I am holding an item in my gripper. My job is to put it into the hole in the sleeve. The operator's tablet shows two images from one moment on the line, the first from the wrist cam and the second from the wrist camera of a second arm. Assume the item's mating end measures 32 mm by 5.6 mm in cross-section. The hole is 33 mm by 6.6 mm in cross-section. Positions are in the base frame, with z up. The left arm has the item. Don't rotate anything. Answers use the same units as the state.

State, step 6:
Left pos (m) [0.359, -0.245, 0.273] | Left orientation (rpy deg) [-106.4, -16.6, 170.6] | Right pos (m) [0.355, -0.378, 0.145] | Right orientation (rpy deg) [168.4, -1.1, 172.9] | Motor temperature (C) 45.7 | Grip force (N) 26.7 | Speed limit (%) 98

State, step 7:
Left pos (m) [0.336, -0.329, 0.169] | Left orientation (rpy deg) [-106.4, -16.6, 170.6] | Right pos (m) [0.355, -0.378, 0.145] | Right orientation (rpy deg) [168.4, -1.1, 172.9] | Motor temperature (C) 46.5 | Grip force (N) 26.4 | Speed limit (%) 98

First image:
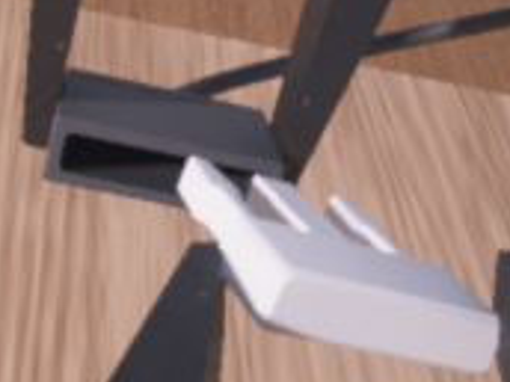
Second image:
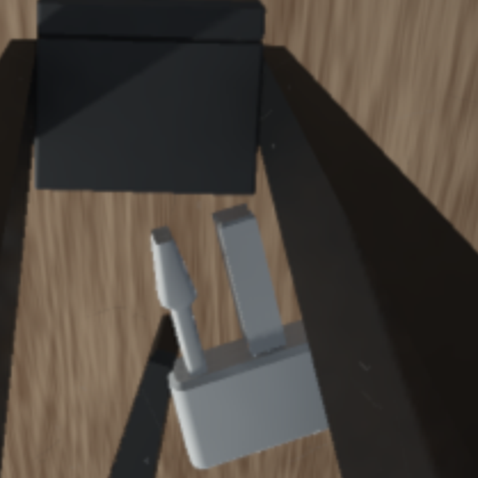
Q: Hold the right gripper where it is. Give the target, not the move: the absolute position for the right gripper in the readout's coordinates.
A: [0.355, -0.378, 0.145]
